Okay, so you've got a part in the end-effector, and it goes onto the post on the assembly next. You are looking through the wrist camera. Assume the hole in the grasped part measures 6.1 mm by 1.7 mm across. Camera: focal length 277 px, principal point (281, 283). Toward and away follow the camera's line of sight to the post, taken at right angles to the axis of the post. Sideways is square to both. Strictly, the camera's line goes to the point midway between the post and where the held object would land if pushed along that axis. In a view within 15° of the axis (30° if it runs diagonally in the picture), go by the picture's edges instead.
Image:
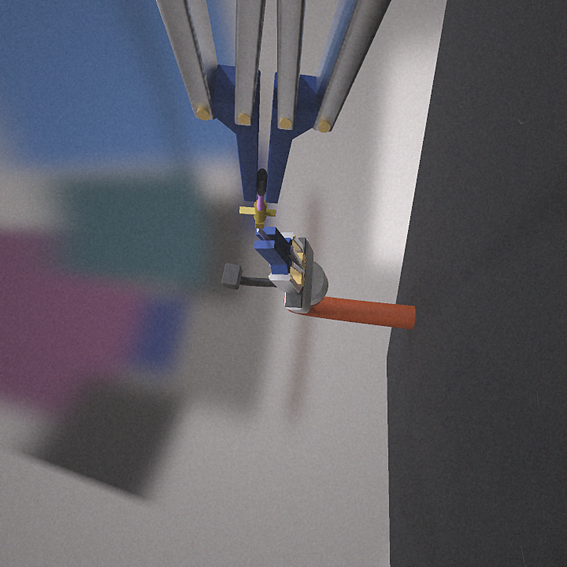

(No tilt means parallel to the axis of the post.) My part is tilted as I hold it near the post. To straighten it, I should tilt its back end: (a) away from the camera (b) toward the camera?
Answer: a
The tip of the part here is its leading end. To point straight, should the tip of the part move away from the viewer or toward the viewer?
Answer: toward
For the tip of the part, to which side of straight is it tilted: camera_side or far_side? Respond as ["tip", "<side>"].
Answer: ["tip", "far_side"]
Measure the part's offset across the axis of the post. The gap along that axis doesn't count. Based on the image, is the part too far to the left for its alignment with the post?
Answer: No
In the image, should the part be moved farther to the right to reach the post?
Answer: No
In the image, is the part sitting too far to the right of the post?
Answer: Yes
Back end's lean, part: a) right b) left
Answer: a
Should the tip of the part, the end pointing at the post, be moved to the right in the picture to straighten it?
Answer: Yes
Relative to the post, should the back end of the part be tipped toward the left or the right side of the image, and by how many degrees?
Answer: Toward the left side, 15 degrees
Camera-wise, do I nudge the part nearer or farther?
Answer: farther
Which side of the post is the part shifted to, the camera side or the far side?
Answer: The camera side, 4.3 mm.
